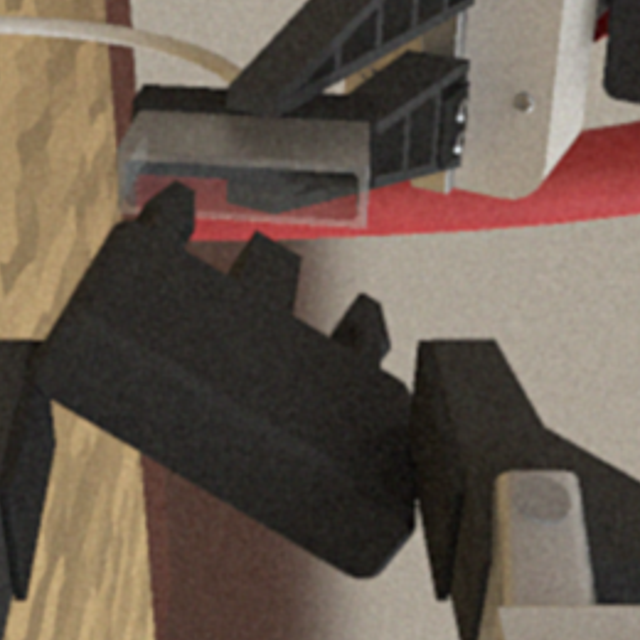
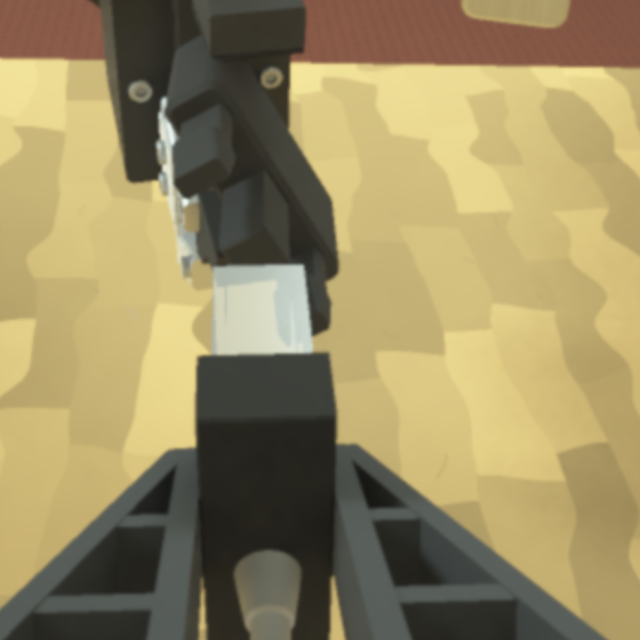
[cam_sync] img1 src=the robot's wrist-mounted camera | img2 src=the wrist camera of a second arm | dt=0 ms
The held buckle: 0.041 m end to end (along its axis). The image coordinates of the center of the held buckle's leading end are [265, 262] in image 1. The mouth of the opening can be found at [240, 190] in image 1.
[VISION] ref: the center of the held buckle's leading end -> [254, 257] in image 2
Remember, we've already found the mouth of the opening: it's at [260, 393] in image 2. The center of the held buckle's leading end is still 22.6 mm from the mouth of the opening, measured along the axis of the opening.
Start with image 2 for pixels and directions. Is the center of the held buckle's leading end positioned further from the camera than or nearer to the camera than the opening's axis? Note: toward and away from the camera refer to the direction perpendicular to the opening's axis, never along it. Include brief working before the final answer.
Image 2: leading end at [254, 257], opening at [260, 393]
Image 1: leading end at [265, 262], opening at [240, 190]
Let g be the gap along the axis, d the offset away from image 2's camera, and s the offset to the right in image 2
s ≈ 0.1 mm
In image 2 it looks 18.9 mm out along the axis: 0.63 g - 0.77 d = 18.9
In image 1 it looks 5.8 mm across the axis (right is positive): -0.98 d - 0.21 s = 5.8
Solving: g = 22.7 mm, d = -5.9 mm
Answer: nearer
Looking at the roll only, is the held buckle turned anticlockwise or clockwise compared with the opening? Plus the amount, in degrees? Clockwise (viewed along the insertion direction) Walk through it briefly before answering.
Across its leading end, its midline runs from [232, 268] to [277, 246]
Matched to the opening, that would run from [228, 257] to [280, 257]
So it's rolled about 30° clockwise
Answer: clockwise, 30 degrees
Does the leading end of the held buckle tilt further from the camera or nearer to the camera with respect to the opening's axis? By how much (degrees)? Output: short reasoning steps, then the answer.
Leading end at [254, 257]
30 mm back along its center line: [255, 160]
If it were straight, that would be at [250, 158]
The difference has a component of 2.2 px further from the camera
At about 5.46 px/mm, that's 2.2 / 5.46 = 0.4 mm
Its tail end leans asin(0.4 / 30) = 1° that way, so its leading end points nearer to the camera
Answer: nearer, 1 degree
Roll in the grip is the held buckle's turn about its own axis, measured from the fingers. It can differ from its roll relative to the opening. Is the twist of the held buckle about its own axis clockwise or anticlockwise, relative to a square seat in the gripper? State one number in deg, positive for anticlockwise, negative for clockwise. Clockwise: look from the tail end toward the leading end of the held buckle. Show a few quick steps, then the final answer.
Across its leading end, its midline runs from [232, 268] to [277, 246]
Square in the fingers, that would run from [228, 257] to [280, 257]
So it's rolled about 30° clockwise
Answer: -30
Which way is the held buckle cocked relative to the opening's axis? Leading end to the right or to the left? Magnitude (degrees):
left, 2 degrees
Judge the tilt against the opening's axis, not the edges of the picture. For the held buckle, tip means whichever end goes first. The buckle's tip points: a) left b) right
a
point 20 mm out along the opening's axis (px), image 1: [223, 250]
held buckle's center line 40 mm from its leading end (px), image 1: [221, 447]
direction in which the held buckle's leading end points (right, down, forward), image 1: [0.13, -0.27, 0.95]
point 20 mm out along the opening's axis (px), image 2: [256, 302]
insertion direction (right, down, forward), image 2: [0.02, 0.52, -0.85]
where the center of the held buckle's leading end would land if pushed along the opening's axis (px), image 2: [258, 356]
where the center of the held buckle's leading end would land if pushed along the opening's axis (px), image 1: [278, 192]
